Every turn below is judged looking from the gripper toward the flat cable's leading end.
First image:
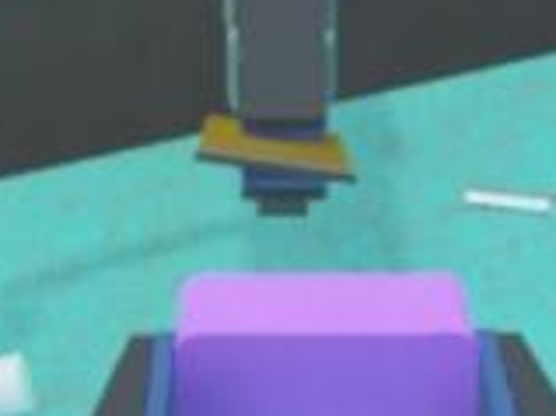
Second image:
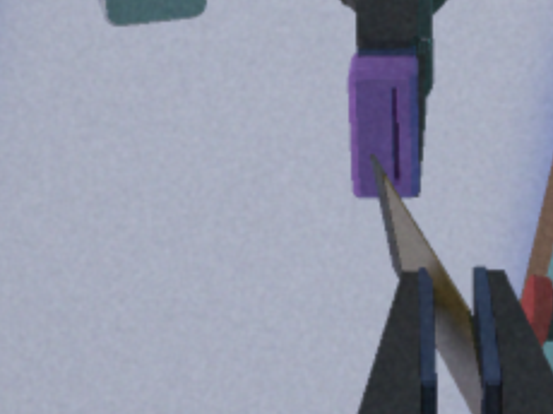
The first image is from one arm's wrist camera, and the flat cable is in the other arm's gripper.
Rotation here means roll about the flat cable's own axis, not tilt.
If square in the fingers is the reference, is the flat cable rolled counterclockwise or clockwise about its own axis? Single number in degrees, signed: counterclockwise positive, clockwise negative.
+9
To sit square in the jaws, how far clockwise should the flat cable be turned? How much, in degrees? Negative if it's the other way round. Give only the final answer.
+9
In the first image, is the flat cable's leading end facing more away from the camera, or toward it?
Toward
